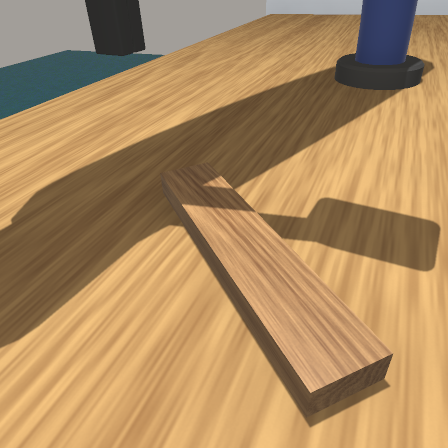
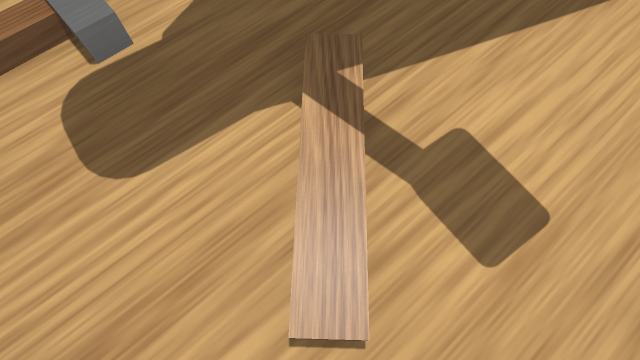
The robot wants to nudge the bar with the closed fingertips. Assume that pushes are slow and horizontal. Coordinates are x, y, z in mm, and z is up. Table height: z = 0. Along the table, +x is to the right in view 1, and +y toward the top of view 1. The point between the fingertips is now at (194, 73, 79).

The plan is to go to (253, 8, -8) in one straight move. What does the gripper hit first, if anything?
The bar
